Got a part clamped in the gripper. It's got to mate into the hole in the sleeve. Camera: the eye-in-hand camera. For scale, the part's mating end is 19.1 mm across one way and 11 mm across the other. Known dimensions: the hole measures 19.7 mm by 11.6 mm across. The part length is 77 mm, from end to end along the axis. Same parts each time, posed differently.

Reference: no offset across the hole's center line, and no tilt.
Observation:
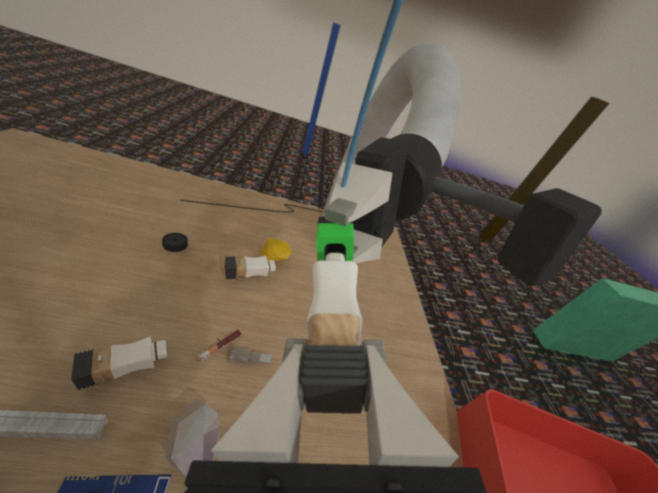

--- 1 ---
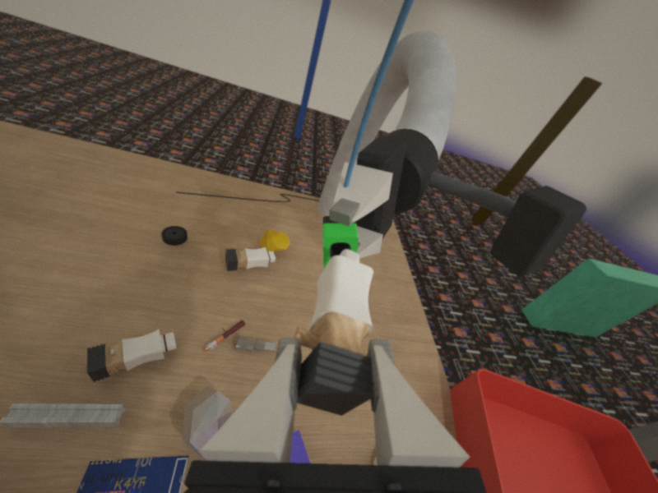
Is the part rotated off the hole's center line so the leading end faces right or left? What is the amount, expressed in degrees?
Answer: 8° right
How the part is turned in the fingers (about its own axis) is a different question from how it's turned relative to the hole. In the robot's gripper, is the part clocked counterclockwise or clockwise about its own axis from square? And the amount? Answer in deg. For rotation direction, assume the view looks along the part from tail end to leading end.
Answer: 23° clockwise
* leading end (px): [346, 260]
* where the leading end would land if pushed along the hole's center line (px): [344, 242]

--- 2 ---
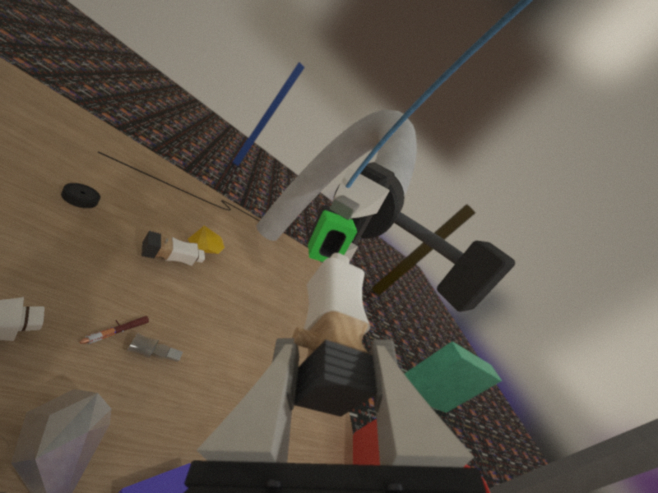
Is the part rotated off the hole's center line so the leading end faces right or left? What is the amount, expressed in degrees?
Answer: 8° right
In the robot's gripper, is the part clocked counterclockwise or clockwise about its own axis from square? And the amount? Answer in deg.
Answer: 30° clockwise
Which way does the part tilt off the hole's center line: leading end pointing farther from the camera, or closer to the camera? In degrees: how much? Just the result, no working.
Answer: 4° closer
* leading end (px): [334, 264]
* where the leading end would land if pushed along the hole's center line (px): [331, 246]

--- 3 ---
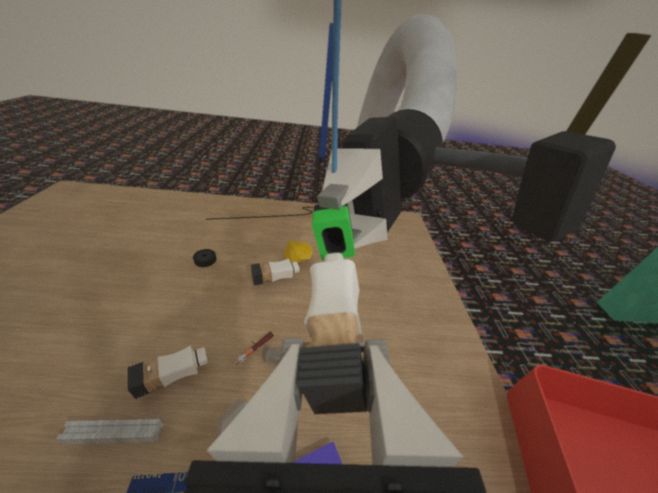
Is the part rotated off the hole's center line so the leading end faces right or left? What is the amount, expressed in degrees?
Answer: 0°
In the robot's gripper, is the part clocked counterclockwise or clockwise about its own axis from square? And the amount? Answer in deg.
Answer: 10° counterclockwise
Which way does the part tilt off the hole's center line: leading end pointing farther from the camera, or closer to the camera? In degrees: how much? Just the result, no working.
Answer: 0°
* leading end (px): [335, 264]
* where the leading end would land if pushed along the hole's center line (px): [335, 249]

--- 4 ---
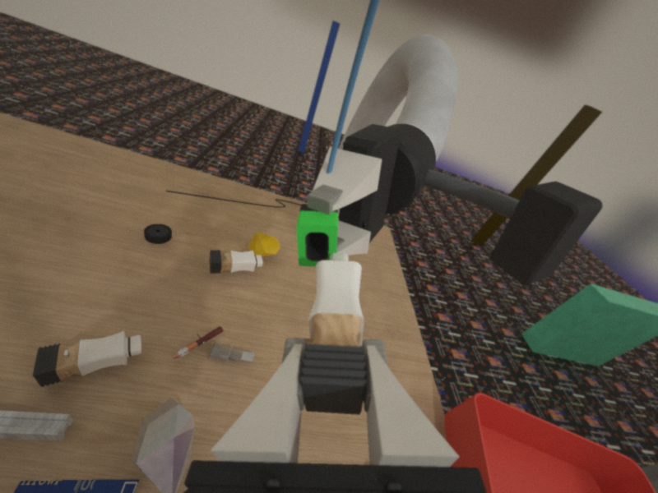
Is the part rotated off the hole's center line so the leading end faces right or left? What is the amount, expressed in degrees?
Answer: 2° right
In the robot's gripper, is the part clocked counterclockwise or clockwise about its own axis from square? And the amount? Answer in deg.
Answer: 0°
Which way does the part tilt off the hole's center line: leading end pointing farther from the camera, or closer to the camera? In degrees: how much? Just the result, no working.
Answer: 0°
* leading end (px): [339, 264]
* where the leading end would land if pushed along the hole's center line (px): [339, 264]

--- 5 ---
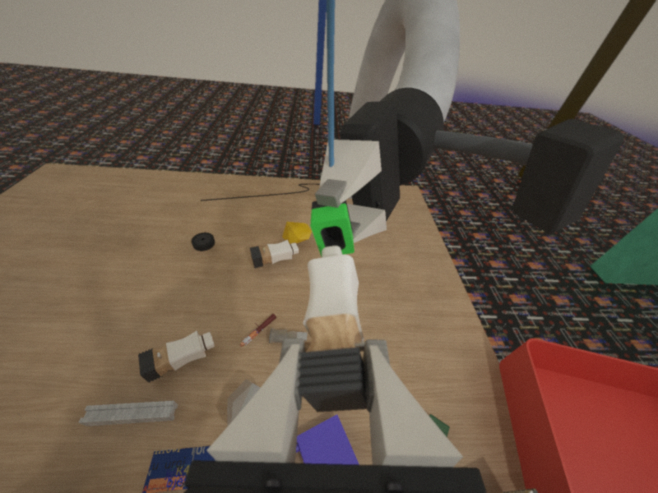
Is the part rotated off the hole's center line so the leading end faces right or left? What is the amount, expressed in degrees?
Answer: 0°
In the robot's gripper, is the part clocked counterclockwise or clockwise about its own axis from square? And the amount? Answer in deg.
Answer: 12° counterclockwise
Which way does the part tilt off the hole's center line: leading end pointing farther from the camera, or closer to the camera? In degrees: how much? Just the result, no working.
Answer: 0°
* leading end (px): [333, 257]
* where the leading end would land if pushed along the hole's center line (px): [333, 239]

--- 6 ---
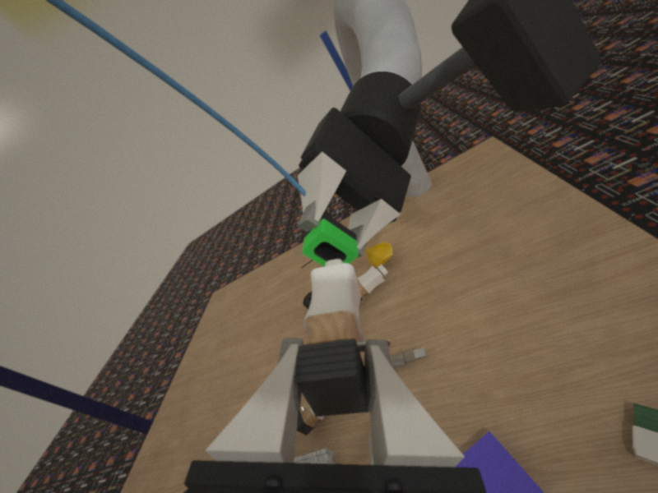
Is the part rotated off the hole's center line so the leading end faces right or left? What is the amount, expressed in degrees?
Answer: 1° right
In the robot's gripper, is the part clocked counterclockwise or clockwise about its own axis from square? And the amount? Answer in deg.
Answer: 14° counterclockwise
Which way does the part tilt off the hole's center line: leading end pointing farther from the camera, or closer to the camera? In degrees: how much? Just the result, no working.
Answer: 5° farther
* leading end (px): [336, 271]
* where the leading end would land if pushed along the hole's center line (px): [336, 256]
